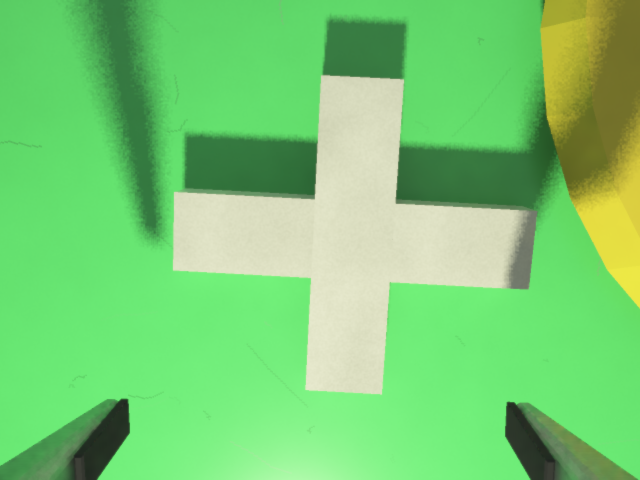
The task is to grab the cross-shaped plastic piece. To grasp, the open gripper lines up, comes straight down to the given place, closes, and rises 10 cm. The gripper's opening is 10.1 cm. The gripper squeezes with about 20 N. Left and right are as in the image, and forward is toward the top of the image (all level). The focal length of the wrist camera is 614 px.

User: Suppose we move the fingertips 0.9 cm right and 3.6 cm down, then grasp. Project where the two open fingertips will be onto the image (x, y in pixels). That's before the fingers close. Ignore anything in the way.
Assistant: (192, 366) and (501, 368)

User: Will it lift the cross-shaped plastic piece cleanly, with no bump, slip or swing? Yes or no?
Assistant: Yes
